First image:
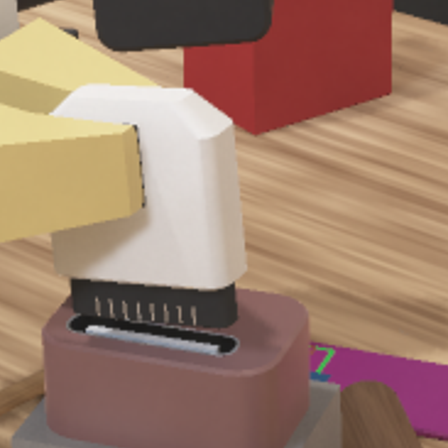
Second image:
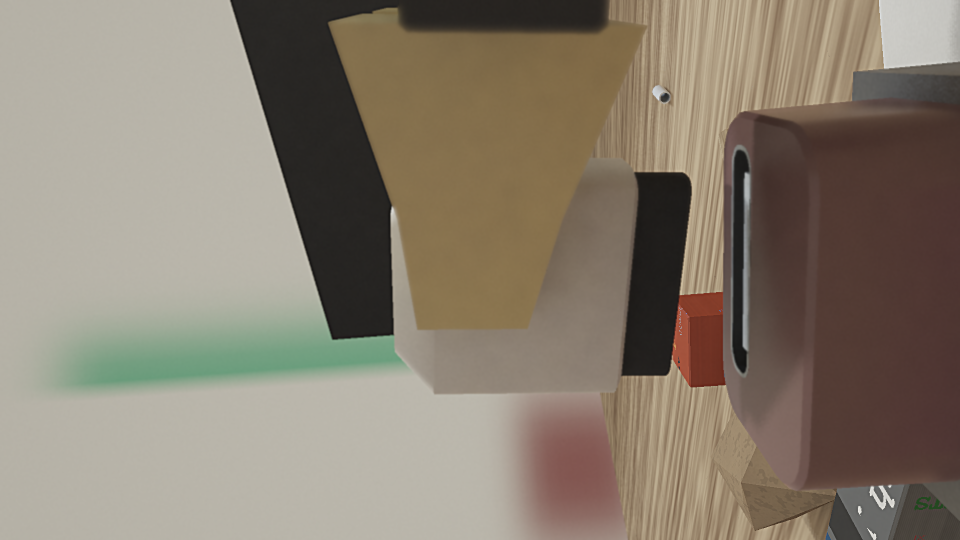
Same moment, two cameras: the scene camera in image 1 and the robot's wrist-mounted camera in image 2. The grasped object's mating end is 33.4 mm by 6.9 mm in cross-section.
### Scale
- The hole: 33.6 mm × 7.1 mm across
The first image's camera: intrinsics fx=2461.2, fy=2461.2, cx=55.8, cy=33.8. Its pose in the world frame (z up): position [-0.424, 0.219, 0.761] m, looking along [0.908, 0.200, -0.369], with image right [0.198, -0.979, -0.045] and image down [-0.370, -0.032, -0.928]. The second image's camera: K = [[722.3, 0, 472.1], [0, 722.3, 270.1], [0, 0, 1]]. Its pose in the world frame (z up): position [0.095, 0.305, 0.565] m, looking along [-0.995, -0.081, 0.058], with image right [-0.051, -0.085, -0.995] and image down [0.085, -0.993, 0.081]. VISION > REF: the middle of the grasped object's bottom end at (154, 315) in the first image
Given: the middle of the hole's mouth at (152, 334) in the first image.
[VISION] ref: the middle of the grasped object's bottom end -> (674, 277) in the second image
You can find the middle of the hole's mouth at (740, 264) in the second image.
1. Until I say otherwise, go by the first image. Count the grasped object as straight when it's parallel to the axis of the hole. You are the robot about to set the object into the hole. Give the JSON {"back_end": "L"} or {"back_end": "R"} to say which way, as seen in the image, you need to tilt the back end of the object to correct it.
{"back_end": "R"}
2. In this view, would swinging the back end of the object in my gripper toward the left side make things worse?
Yes
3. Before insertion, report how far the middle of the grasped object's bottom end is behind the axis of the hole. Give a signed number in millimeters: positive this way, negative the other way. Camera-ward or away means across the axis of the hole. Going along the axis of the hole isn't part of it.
-7.5
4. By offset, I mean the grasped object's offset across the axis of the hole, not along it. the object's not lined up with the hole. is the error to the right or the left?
to the right
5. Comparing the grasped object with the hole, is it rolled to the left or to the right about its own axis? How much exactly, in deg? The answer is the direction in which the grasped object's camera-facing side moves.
5 deg left
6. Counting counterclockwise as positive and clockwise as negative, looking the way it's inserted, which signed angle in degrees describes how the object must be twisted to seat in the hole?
5°
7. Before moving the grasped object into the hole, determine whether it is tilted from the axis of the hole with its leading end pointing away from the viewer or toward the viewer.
Toward
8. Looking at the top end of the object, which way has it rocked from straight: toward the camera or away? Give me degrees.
Away from the camera, 6°
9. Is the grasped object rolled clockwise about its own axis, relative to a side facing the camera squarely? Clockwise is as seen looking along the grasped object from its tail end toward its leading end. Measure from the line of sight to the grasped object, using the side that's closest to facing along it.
Yes
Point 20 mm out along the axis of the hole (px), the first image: (148, 240)
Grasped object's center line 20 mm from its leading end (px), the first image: (144, 215)
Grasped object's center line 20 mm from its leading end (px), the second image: (548, 278)
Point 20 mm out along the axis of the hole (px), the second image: (603, 275)
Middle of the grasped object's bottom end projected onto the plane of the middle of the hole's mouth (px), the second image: (726, 273)
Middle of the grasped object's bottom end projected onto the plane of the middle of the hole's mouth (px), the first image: (156, 353)
